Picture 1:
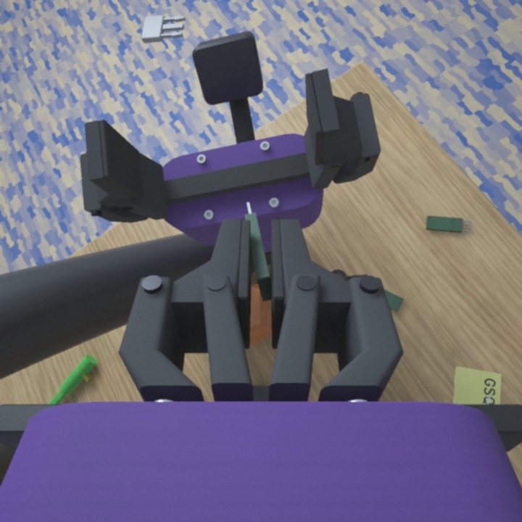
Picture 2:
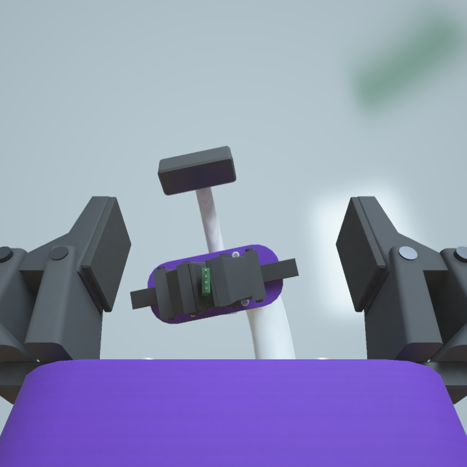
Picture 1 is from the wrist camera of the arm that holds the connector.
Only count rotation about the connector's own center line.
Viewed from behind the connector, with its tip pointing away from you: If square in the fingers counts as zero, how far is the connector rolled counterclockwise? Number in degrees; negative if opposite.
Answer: 9
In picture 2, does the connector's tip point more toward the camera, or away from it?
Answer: Toward
